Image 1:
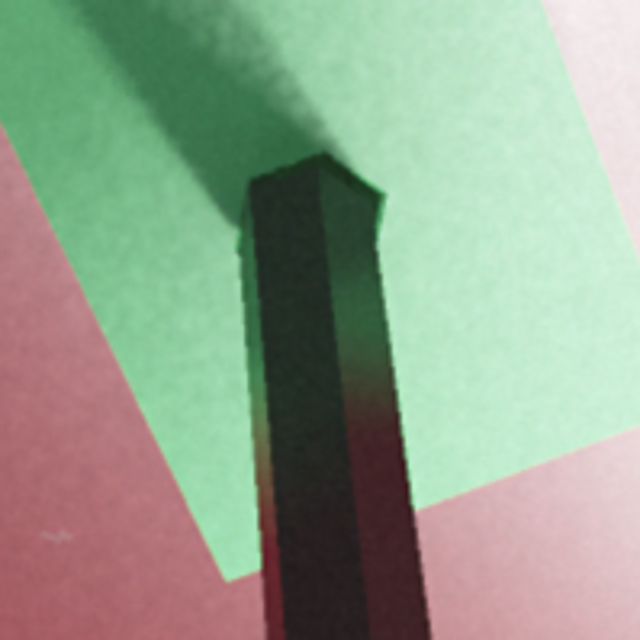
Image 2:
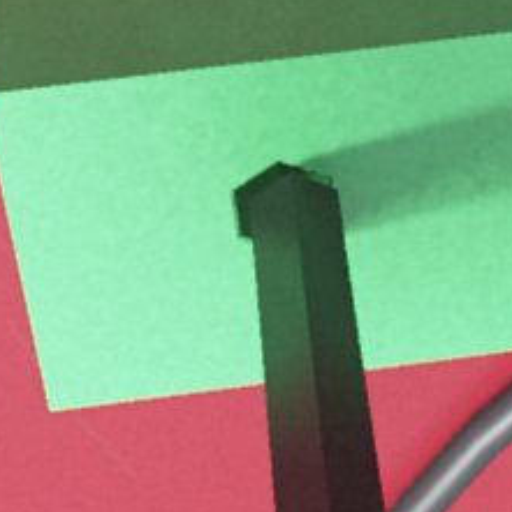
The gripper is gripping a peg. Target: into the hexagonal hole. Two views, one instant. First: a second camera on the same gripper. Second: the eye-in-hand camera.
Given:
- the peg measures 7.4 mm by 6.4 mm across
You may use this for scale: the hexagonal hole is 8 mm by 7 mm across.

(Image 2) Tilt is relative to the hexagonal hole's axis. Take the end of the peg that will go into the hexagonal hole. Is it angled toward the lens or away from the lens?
Away from the lens
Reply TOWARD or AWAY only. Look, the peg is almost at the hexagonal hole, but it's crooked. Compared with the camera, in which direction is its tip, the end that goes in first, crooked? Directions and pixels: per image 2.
AWAY
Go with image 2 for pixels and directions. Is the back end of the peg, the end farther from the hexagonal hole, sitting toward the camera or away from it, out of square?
Toward the camera
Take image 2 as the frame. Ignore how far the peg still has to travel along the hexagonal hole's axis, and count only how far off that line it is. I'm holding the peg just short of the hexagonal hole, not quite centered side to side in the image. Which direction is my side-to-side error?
Rightward.
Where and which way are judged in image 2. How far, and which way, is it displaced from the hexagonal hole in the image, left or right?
0.7 mm right
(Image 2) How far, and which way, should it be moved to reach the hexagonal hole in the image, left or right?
0.7 mm left
